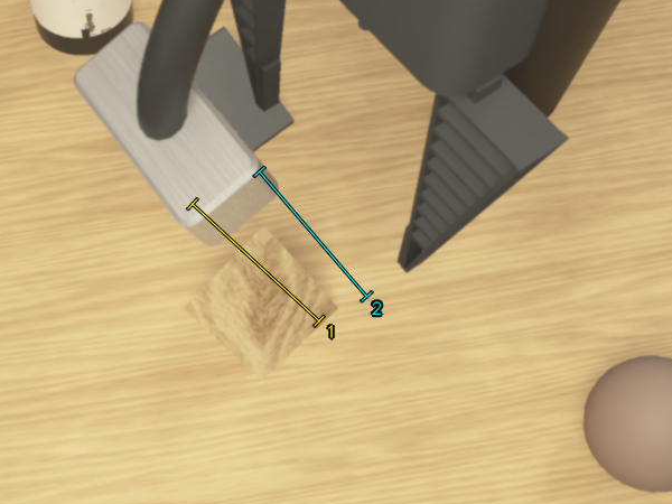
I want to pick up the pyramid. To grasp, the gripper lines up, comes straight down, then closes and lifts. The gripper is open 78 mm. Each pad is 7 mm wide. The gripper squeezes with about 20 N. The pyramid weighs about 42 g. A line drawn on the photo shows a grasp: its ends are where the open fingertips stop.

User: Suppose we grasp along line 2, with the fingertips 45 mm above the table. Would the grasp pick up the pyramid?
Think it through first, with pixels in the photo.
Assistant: Open fingertips: [259, 171] and [366, 296]
Way in: clear.
Between the pads: nothing. They close 11 mm to the side of it.
Answer: No.
